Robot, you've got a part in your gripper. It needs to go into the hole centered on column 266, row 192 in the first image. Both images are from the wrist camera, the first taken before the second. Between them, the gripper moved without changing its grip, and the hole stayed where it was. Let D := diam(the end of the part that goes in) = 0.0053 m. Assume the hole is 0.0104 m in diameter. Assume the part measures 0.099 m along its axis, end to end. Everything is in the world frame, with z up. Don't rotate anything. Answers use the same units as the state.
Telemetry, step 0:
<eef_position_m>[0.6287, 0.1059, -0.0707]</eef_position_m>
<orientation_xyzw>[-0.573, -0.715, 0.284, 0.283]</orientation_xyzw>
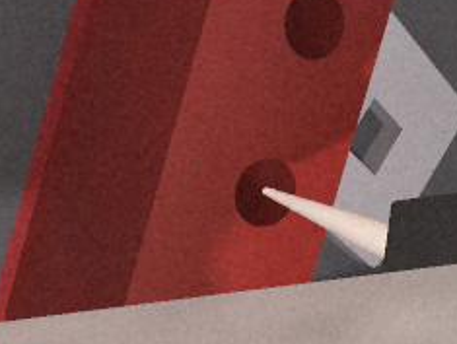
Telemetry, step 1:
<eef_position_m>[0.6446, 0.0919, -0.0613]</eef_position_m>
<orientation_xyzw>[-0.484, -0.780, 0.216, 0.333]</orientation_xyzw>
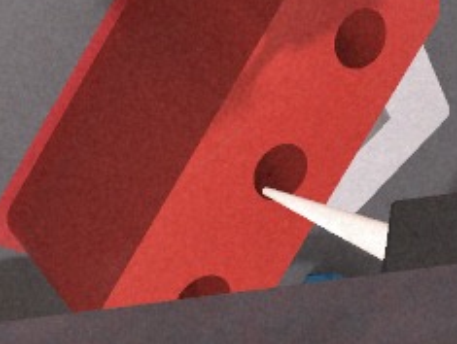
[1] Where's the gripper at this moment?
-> [0.6446, 0.0919, -0.0613]
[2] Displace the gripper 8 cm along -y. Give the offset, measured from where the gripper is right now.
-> [0.0000, -0.0800, 0.0000]
